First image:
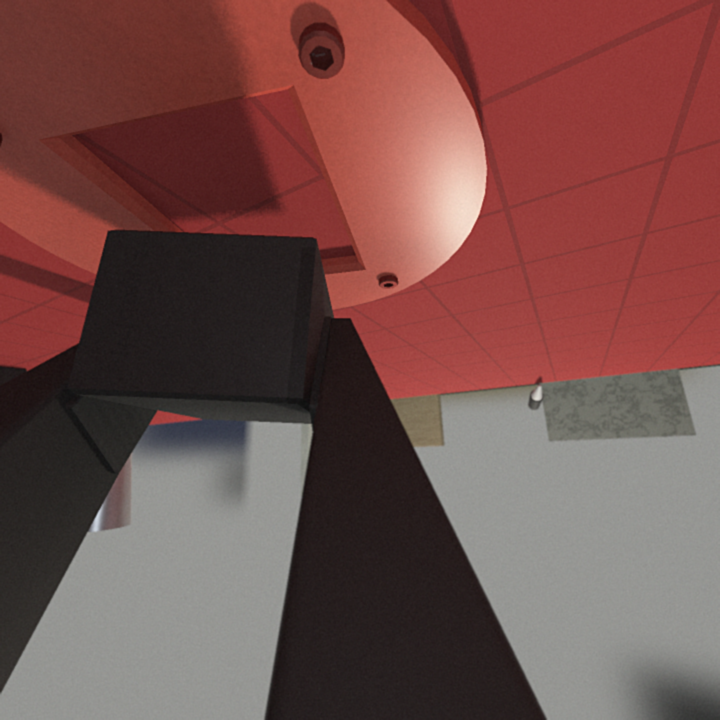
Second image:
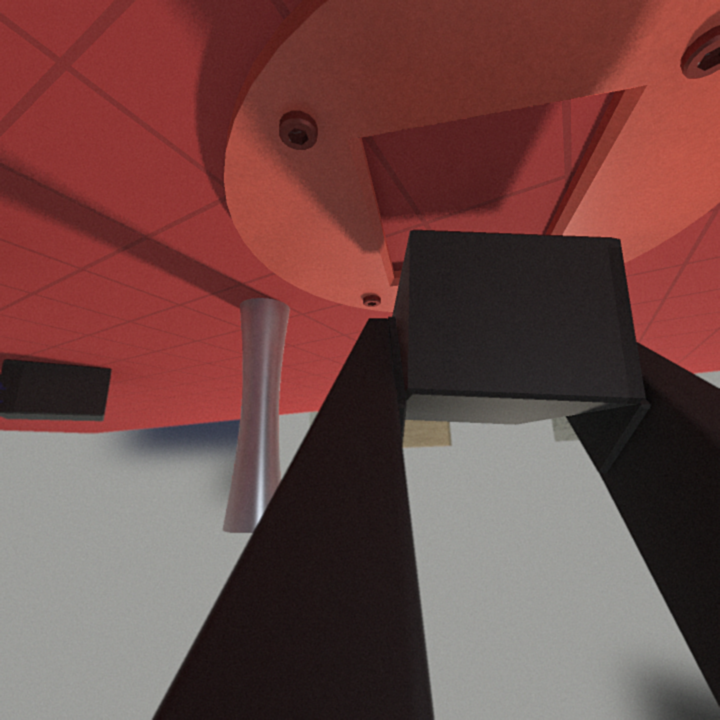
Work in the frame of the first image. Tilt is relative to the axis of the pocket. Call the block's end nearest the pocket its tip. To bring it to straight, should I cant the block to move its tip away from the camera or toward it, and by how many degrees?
Tip away from the camera, 2°
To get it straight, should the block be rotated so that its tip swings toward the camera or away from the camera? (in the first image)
Away from the camera
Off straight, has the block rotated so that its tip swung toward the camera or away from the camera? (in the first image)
Toward the camera
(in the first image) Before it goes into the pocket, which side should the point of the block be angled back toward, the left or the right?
It should be angled back toward the left.
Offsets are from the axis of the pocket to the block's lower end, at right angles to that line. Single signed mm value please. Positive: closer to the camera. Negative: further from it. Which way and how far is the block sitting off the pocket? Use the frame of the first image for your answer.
-5
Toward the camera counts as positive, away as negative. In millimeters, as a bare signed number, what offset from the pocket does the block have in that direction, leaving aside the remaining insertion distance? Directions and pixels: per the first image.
-5
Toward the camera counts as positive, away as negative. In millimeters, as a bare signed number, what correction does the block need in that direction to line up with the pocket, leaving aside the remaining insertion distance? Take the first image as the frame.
5
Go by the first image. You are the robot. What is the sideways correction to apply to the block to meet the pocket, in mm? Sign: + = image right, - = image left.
-2 mm
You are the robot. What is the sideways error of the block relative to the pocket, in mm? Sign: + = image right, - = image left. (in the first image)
+2 mm
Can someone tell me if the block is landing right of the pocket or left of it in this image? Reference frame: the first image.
It's landing right of it.
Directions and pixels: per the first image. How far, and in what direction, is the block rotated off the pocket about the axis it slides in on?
11 degrees clockwise
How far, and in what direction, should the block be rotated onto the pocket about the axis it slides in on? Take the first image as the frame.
11 degrees counterclockwise
